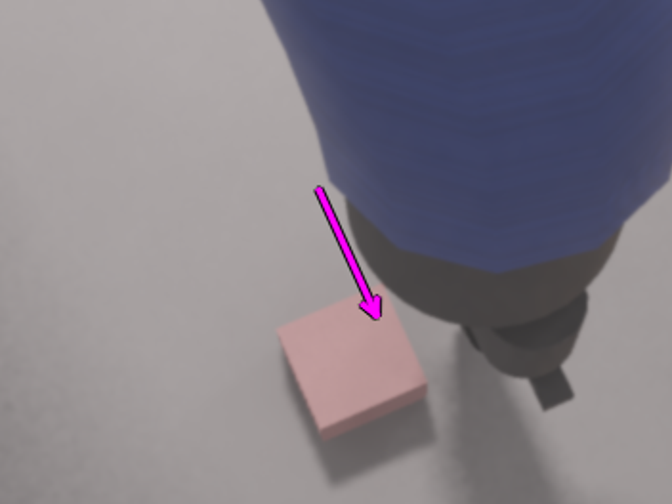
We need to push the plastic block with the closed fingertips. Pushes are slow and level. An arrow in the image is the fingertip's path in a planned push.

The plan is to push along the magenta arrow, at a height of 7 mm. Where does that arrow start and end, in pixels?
From (318, 189) to (376, 315)

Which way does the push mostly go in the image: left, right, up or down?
down

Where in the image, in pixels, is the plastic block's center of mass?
(352, 363)

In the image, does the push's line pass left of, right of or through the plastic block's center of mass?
Right of it

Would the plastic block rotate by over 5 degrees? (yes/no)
yes
